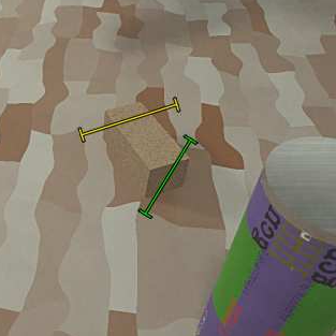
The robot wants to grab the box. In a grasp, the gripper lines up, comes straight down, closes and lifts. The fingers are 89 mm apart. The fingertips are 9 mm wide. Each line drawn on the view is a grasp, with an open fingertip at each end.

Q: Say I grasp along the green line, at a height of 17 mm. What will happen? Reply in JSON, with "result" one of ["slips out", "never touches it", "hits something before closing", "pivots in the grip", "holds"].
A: {"result": "slips out"}
